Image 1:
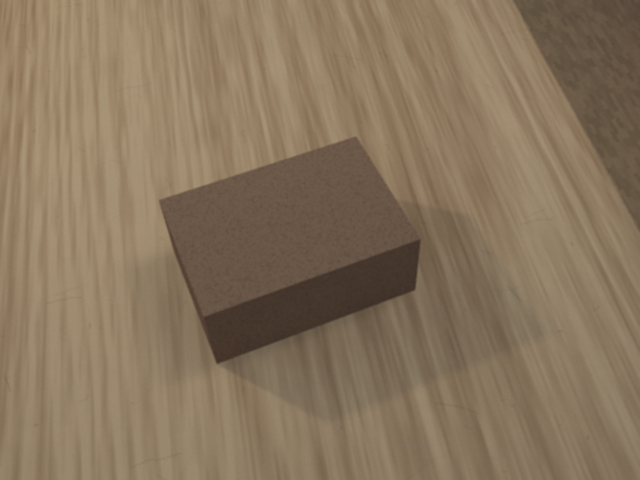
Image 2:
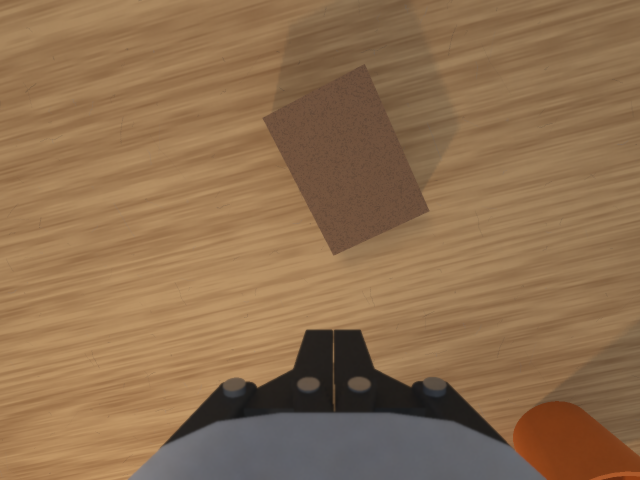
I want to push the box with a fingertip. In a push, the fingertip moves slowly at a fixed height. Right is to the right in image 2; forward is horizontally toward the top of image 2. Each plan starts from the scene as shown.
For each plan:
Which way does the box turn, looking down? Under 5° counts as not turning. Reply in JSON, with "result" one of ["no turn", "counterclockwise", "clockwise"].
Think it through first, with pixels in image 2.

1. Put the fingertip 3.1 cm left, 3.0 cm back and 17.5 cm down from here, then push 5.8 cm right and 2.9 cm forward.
Center of mass: (347, 161)
Path: (285, 255) to (372, 214)
Looking along the push, its line passes 3.9 cm right of the center of mass.
Pushing on the right turns it counterclockwise.
Answer: {"result": "counterclockwise"}

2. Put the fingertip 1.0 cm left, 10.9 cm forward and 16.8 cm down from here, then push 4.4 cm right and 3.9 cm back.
Center of mass: (347, 161)
Path: (315, 25) to (390, 99)
Looking along the push, its line passes 4.3 cm left of the center of mass.
Pushing on the left turns it clockwise.
Answer: {"result": "clockwise"}
